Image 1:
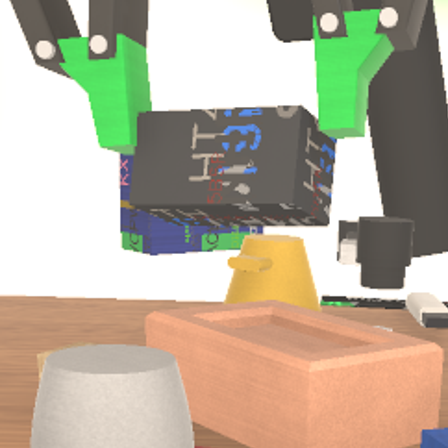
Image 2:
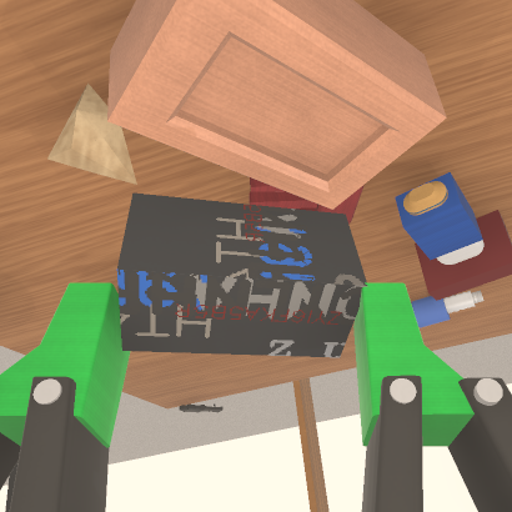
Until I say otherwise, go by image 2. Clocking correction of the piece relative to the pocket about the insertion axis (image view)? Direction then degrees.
CW 25 deg
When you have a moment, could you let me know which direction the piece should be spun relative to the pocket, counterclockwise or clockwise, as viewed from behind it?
Clockwise
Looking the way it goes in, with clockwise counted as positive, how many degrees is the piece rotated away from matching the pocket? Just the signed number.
-25
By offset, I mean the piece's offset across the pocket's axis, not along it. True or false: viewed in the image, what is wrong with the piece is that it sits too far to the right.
False
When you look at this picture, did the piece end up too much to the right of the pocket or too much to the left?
left
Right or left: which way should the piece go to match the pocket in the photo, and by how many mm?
Right, 16.6 mm
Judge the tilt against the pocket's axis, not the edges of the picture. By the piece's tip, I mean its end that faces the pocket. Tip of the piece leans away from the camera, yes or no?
Yes
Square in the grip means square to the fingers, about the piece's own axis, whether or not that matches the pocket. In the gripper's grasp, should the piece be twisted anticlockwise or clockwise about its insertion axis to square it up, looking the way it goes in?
Anticlockwise
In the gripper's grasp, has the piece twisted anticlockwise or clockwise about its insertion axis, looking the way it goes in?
Clockwise
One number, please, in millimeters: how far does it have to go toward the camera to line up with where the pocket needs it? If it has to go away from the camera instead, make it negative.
+5.0 mm
